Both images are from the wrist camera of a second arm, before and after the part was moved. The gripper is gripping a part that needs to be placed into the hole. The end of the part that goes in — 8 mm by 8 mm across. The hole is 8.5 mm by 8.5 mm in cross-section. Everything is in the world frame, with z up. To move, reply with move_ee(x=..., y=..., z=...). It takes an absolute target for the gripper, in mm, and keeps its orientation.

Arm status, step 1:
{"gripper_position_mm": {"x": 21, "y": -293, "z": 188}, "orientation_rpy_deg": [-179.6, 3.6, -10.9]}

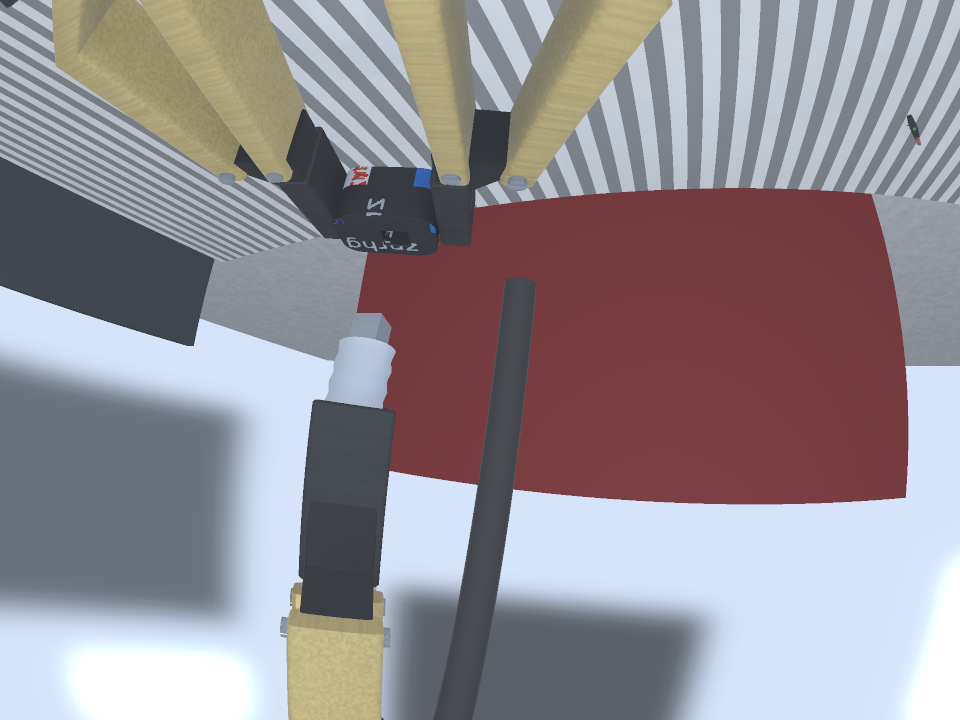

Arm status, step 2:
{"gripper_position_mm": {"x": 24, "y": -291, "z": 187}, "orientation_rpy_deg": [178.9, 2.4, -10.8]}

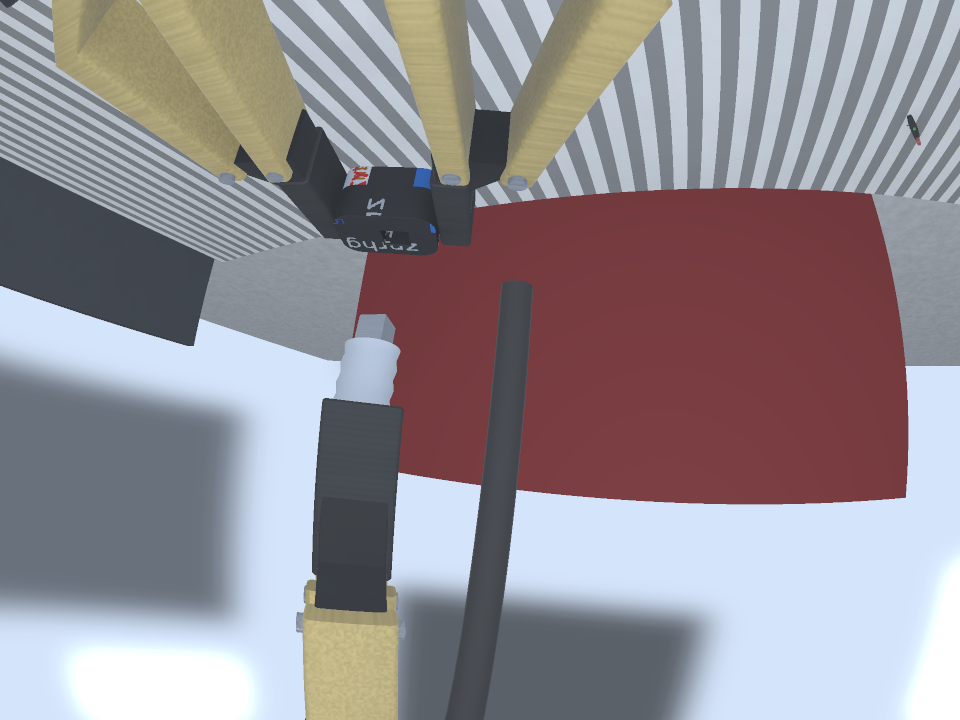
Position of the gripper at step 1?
{"x": 21, "y": -293, "z": 188}
